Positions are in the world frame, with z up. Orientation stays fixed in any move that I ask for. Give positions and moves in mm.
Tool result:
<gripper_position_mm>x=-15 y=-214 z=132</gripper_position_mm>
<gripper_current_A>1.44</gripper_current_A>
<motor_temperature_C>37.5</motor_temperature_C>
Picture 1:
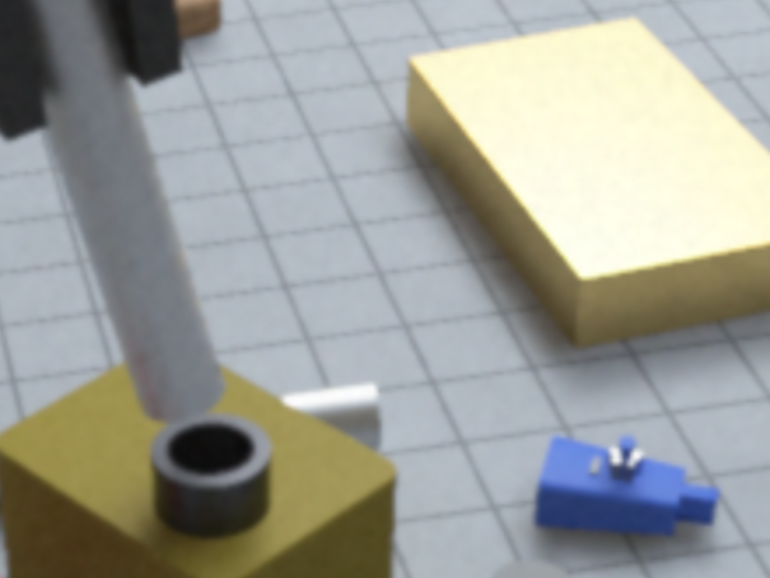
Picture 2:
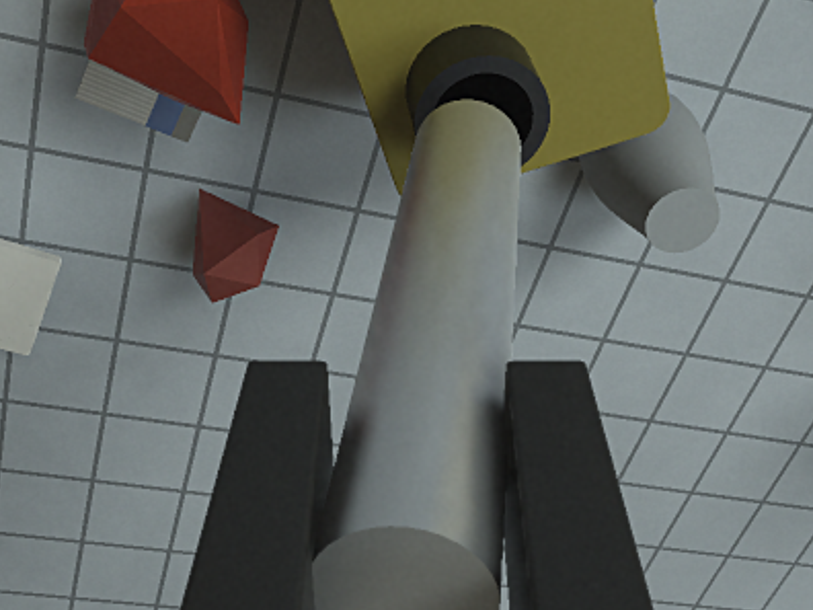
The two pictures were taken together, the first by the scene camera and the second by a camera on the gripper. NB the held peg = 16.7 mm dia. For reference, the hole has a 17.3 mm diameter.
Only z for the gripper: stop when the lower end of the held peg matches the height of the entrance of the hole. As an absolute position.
x=-15 y=-214 z=118
